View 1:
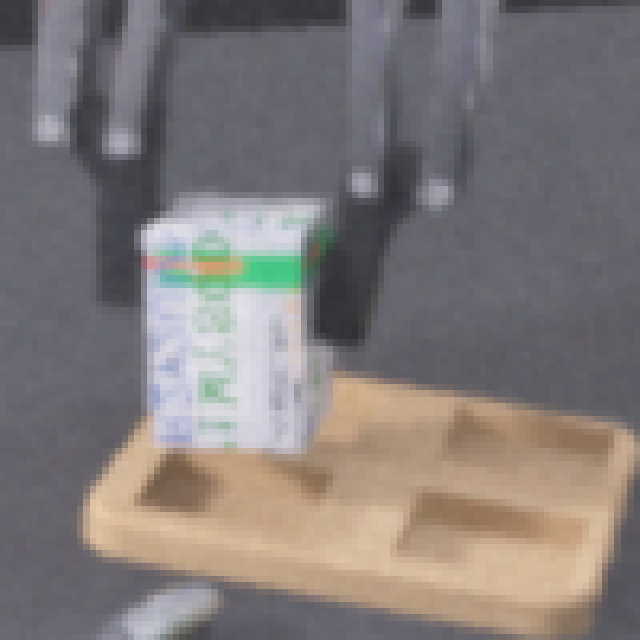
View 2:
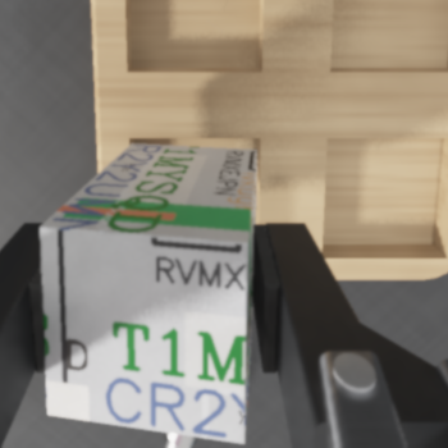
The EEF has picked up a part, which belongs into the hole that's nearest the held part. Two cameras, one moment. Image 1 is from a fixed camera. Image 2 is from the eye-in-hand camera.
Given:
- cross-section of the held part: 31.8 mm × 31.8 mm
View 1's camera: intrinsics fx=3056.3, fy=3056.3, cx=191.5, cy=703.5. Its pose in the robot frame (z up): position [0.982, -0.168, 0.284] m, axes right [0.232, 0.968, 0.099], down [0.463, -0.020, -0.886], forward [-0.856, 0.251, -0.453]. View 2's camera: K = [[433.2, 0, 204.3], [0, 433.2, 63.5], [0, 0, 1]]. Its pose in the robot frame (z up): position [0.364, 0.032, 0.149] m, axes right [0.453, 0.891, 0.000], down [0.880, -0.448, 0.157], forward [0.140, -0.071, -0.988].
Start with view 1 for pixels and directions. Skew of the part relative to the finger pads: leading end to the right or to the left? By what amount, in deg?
right, 9°

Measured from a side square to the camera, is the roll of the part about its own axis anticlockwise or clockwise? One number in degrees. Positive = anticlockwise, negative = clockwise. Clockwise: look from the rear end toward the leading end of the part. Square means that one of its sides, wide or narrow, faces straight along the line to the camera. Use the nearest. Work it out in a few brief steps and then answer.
Across its leading end, its midline runs from (171, 423) to (319, 428)
Square to the camera, that would run from (169, 428) to (321, 423)
So it's rolled about 13° clockwise
=> -13

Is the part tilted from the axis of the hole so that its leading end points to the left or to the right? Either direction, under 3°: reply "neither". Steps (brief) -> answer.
Leading end at (245, 425)
30 mm back along its center line: (241, 286)
If it were straight, that would be at (260, 290)
The difference has a component of 20.0 px to the left
At about 4.86 px/mm, that's 20.0 / 4.86 = 4.1 mm
Its rear end leans asin(4.1 / 30) = 8° that way, so its leading end points to the right
=> right

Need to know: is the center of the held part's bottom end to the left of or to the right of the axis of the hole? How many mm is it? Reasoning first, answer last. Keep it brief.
Leading end at (245, 425), hole at (235, 488)
Gap along the axis ≈ 12.6 mm
Pushed straight in, it lands at (238, 481)
Its miss has a component of 2.6 px to the right
Scale that way ≈ 4.74 px/mm
Offset = 2.6 / 4.74 = 0.5 mm
=> right, 0.5 mm

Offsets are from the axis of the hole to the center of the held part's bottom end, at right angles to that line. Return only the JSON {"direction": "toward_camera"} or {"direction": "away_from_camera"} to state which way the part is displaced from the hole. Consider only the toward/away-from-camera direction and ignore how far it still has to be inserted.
{"direction": "away_from_camera"}

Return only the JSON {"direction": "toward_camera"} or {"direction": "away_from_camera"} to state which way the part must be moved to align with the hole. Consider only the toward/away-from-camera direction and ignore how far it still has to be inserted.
{"direction": "toward_camera"}

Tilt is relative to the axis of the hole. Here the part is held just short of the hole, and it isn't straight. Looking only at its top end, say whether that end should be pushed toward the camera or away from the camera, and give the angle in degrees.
Toward the camera, 4°
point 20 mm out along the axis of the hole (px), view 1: (245, 400)
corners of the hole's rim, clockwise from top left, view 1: (172, 443), (336, 473), (302, 537), (130, 504)
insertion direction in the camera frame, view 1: [-0.10, 0.89, 0.45]
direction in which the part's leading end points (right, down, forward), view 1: [0.03, 0.93, 0.38]
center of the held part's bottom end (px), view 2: (193, 207)
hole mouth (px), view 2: (195, 199)
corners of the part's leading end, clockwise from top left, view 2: (131, 143), (257, 149), (255, 272), (133, 261)
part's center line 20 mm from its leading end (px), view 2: (176, 248)
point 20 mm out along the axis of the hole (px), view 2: (193, 239)
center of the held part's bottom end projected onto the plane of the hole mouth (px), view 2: (194, 185)

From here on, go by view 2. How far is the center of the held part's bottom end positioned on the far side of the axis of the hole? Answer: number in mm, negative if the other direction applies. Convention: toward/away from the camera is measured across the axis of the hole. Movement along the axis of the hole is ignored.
-4.2

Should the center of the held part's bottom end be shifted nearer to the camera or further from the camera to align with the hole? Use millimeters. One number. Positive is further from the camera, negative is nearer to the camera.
4.2
